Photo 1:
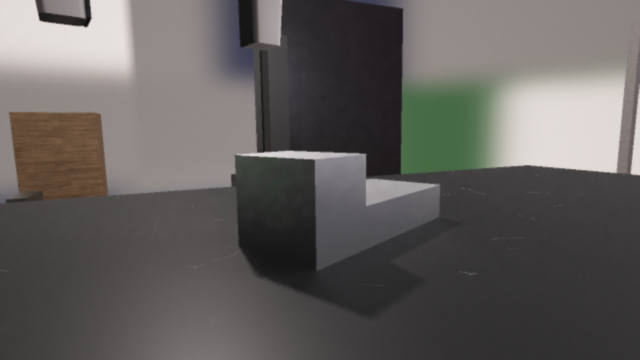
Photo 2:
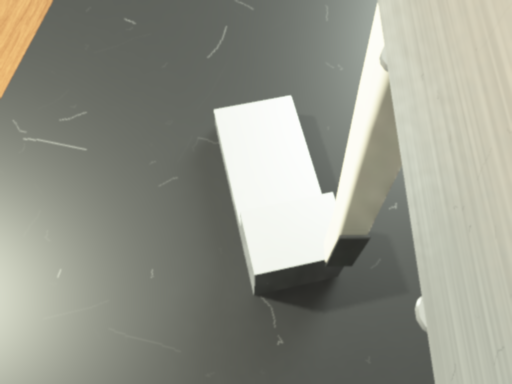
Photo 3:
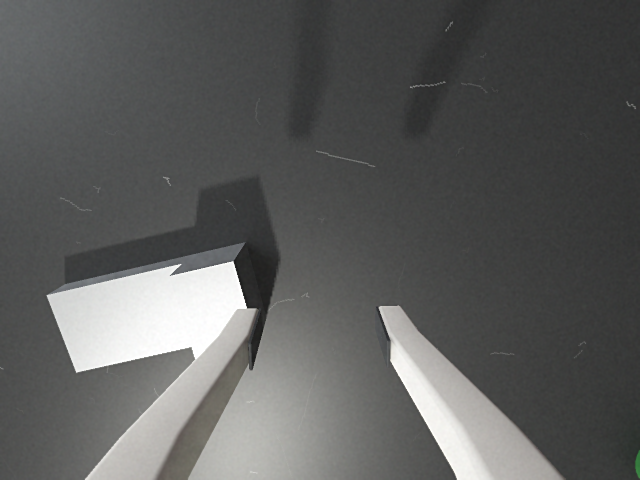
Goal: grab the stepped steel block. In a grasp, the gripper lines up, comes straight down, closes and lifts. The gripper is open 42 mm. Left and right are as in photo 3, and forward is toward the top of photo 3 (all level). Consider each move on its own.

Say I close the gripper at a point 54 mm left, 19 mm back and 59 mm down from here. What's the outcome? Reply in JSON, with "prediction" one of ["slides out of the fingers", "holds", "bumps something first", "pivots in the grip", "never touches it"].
{"prediction": "bumps something first"}

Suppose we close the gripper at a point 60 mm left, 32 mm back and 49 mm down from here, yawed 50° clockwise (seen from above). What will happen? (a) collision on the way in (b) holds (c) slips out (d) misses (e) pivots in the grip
c

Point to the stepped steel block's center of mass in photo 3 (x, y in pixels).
[175, 306]
